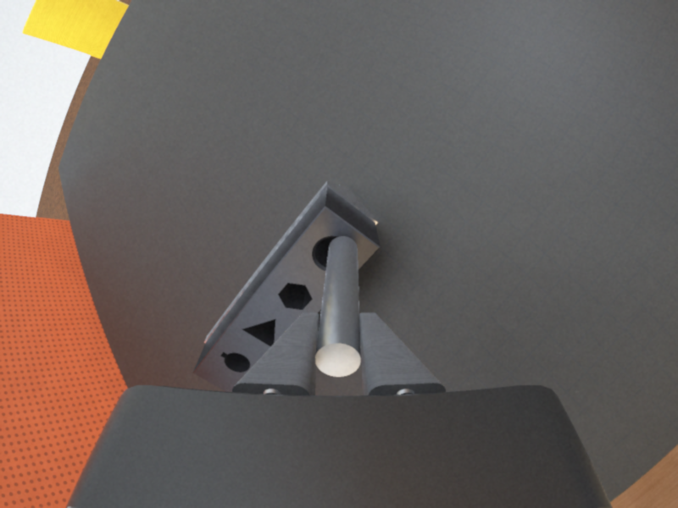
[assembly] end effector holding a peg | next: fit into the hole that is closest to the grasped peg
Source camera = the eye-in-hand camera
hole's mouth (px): (332, 254)
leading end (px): (343, 249)
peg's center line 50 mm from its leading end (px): (340, 299)
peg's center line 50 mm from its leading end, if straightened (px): (343, 301)
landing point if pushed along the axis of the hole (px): (343, 248)

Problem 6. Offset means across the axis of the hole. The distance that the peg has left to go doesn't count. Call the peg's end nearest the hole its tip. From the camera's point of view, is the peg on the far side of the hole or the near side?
The near side

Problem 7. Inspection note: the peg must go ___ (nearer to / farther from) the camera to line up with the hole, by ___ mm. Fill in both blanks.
Farther from, 4.1 mm

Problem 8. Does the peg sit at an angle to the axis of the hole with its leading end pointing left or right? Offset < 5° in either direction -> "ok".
ok

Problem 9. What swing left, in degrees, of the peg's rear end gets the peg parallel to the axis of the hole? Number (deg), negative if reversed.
-1

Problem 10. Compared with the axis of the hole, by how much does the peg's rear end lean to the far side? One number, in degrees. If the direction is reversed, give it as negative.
-1
